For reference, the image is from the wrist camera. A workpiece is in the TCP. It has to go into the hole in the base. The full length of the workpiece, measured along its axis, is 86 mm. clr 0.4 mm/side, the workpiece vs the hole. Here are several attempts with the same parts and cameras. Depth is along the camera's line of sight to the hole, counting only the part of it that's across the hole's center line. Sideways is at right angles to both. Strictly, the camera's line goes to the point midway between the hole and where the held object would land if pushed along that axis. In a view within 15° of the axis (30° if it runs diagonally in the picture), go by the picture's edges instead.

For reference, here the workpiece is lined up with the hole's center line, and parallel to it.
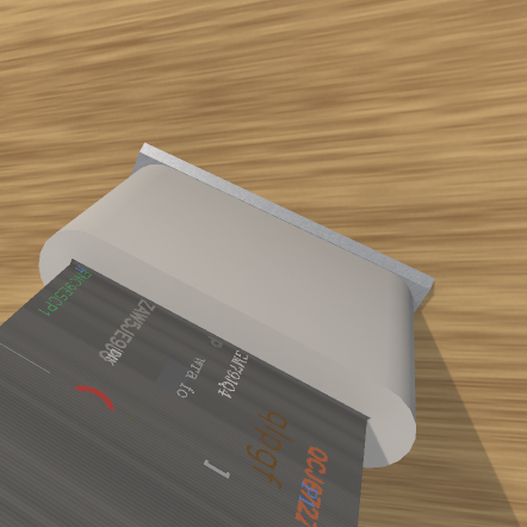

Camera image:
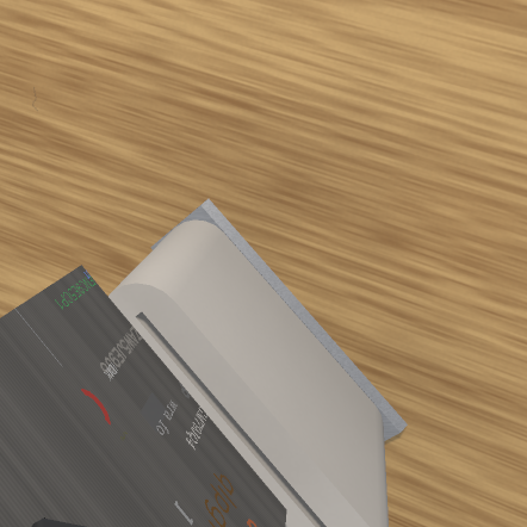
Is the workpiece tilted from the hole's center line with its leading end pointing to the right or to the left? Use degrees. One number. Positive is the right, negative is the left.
-1
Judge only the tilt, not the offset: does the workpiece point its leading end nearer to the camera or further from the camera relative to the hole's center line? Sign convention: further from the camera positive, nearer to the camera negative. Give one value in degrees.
+7
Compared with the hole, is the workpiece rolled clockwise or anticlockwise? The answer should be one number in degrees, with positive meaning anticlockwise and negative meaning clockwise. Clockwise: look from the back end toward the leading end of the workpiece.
0
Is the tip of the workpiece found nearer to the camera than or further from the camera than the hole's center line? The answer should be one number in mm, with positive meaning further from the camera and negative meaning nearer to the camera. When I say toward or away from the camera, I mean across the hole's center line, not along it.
-5.2
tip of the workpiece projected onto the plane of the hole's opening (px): (183, 378)
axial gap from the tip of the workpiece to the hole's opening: 2.4 mm

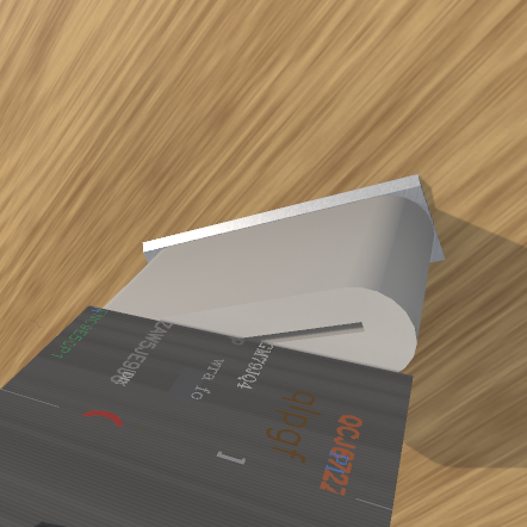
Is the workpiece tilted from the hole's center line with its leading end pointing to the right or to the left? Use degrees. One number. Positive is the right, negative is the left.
0
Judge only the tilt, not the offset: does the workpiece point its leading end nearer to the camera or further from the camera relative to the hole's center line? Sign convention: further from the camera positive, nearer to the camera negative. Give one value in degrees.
0
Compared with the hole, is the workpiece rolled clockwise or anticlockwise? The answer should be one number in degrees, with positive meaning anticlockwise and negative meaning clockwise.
-22
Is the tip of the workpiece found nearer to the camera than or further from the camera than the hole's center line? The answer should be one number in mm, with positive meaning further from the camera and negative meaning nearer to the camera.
-9.3
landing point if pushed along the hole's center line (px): (244, 318)
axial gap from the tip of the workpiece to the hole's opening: 6.5 mm

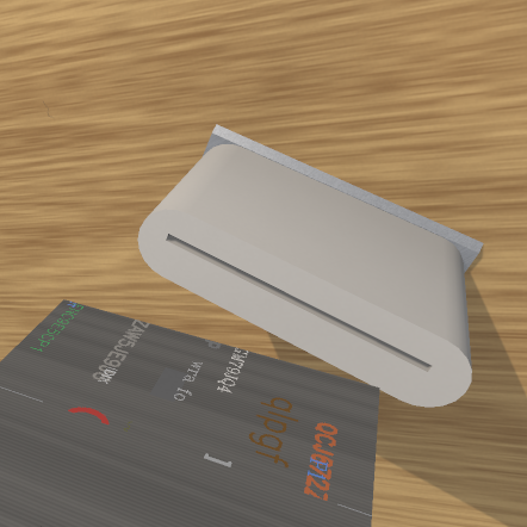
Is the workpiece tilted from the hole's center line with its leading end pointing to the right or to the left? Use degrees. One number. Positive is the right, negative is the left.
0
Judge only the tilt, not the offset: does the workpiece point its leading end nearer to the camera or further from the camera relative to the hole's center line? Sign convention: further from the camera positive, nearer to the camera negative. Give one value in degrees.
+4
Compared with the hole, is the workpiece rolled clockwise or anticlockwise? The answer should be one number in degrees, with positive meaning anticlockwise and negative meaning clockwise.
+15
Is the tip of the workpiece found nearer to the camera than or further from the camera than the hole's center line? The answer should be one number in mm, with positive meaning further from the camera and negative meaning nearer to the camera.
-1.2
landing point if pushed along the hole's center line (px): (243, 272)
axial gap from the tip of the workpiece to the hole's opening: 24.7 mm

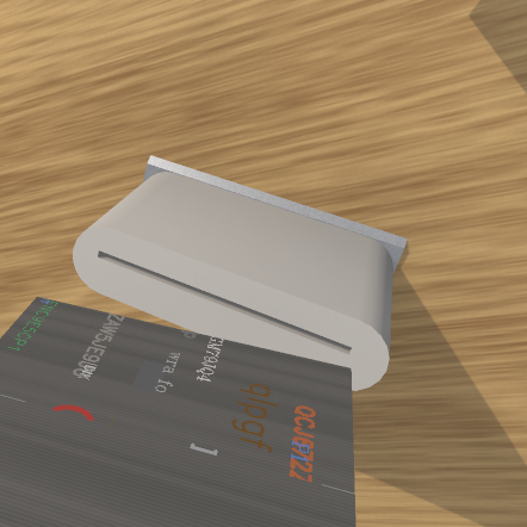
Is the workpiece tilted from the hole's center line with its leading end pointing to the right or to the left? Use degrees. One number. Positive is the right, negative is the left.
-5
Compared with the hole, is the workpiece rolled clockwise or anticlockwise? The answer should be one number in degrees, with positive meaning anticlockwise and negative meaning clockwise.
+8
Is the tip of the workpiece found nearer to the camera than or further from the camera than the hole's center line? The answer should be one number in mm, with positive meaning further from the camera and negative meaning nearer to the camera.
-6.2
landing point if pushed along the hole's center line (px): (220, 271)
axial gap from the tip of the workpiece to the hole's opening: 25.3 mm
